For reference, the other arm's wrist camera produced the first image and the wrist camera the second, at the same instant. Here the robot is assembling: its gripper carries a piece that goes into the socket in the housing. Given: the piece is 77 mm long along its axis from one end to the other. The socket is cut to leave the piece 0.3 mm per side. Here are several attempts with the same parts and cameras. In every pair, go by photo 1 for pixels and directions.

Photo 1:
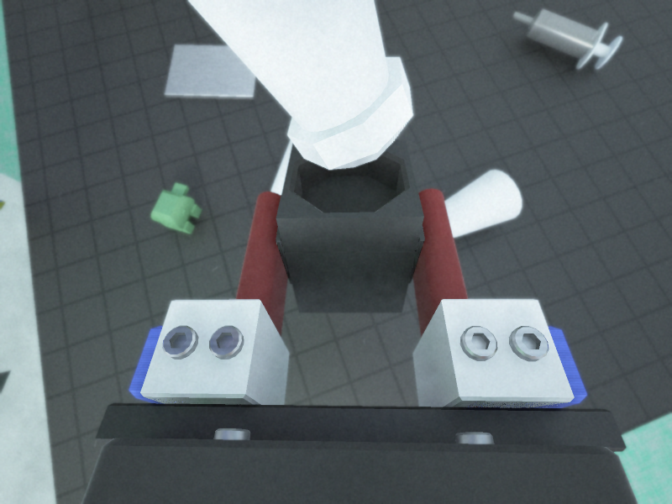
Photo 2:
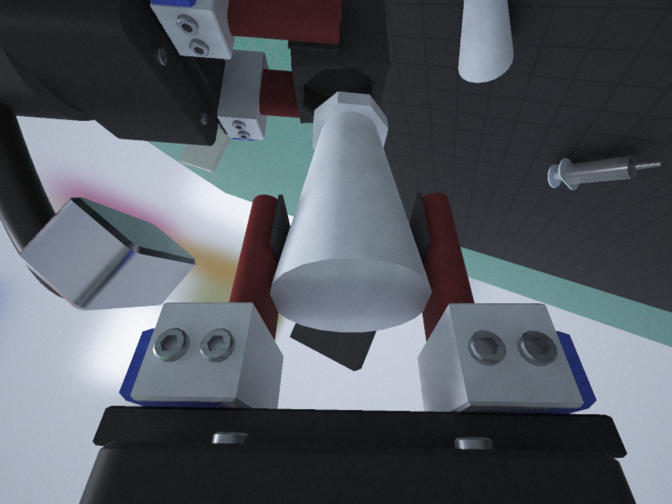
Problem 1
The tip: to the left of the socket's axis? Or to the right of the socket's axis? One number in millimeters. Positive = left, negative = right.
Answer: -4.0
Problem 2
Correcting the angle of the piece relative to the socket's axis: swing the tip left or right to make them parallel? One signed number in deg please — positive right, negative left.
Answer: -25
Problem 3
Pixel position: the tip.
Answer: (365, 144)

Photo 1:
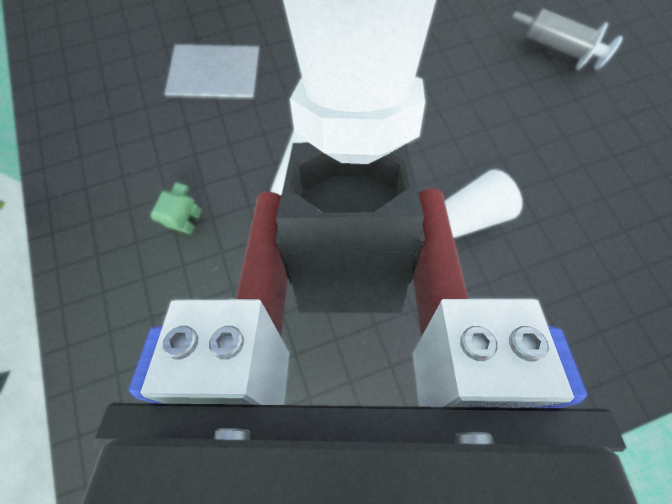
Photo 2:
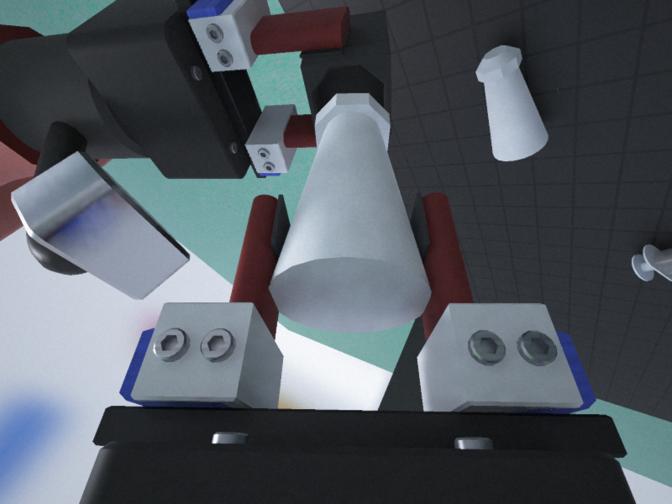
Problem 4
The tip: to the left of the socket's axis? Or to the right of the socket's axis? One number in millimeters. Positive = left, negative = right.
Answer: -2.0
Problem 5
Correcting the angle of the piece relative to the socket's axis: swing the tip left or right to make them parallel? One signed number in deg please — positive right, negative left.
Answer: 0
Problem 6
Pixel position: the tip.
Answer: (357, 146)

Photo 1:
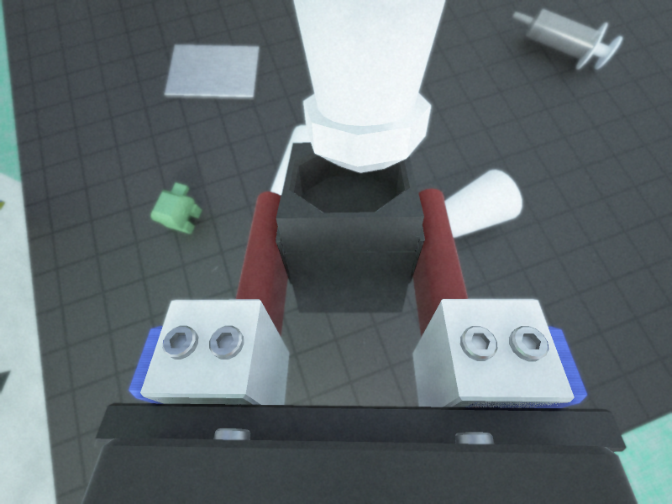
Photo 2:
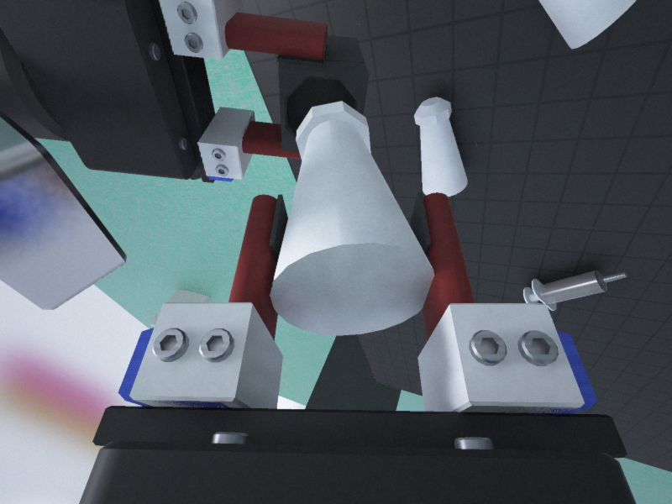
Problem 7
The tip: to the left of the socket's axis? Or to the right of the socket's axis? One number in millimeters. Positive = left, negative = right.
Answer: -3.7
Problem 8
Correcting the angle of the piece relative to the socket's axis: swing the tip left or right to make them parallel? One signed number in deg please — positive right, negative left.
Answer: 0
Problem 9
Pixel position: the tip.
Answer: (363, 155)

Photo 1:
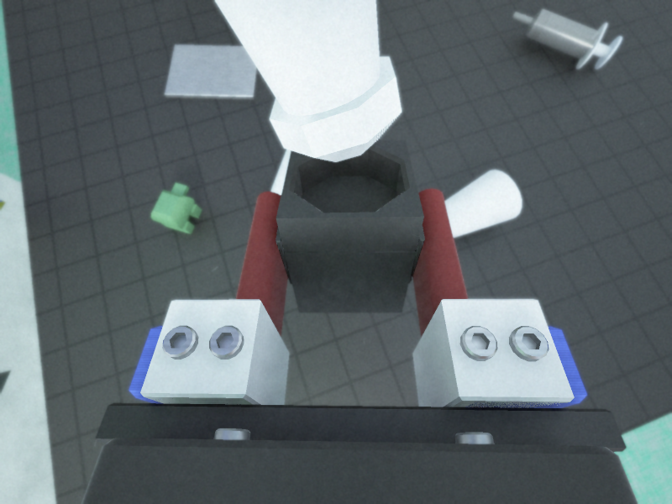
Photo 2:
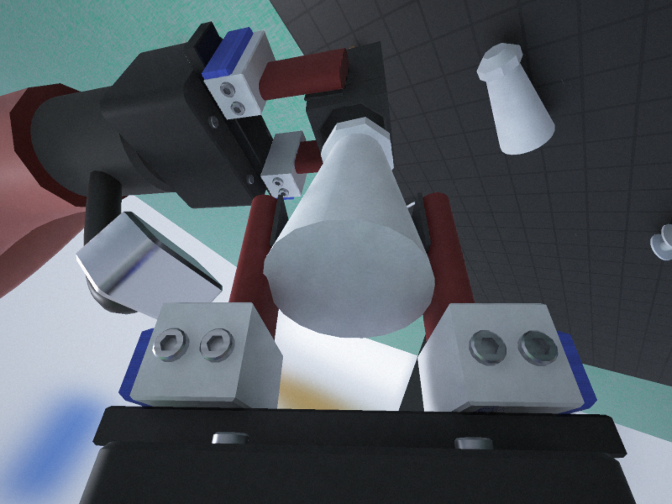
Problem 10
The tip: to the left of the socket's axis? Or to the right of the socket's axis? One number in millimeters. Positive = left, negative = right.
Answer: 0.3
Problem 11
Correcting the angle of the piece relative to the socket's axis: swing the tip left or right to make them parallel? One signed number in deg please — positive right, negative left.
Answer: -16
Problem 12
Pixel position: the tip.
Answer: (347, 142)
